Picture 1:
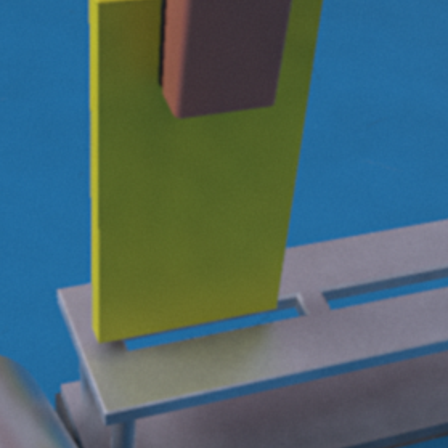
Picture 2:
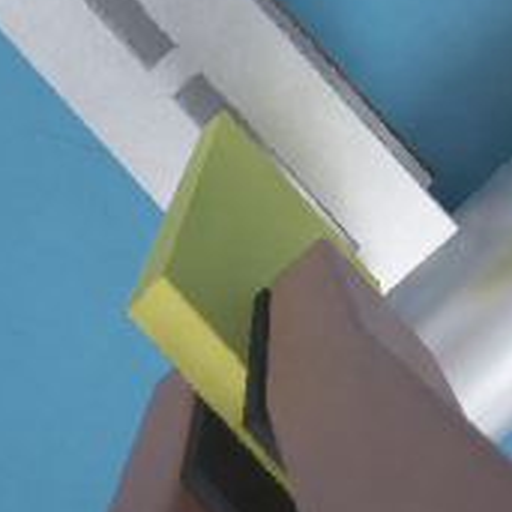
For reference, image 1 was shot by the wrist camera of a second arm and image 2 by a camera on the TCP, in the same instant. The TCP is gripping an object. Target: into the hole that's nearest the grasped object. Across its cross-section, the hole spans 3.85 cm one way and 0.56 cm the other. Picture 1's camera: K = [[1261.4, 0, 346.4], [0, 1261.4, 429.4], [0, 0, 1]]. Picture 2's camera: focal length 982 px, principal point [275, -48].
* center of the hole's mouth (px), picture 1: [215, 320]
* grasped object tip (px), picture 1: [186, 318]
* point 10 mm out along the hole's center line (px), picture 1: [218, 286]
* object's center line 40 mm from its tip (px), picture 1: [197, 163]
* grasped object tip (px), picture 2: [291, 204]
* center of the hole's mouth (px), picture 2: [264, 171]
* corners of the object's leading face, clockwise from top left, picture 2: [203, 127], [224, 108], [379, 281], [358, 300]
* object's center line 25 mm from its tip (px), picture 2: [291, 256]
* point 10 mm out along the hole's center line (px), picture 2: [263, 187]
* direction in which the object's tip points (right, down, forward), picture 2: [0.02, -0.02, 1.00]
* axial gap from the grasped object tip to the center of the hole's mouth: 2 mm
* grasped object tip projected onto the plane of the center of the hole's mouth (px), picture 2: [291, 200]
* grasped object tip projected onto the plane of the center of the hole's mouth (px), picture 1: [185, 326]
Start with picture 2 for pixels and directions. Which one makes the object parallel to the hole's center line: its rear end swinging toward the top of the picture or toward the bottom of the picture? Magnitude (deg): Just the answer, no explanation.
0.0 degrees
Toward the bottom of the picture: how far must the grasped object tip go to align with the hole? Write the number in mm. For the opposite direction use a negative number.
-5
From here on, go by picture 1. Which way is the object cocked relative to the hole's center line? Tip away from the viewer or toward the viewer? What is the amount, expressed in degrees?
0.0 degrees
